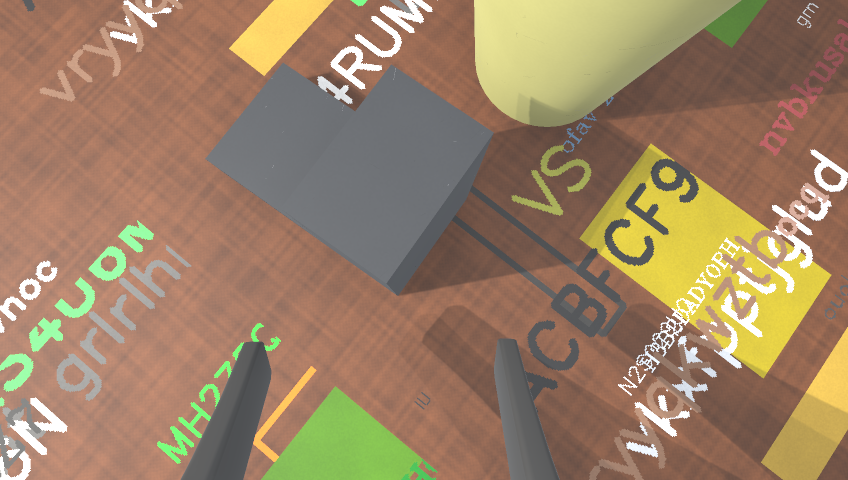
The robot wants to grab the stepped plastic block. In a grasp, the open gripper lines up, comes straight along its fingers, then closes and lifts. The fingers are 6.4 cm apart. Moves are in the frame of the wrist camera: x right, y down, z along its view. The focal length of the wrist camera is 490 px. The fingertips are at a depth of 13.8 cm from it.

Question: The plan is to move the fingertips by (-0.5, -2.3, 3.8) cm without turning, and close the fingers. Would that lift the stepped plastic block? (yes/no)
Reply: no
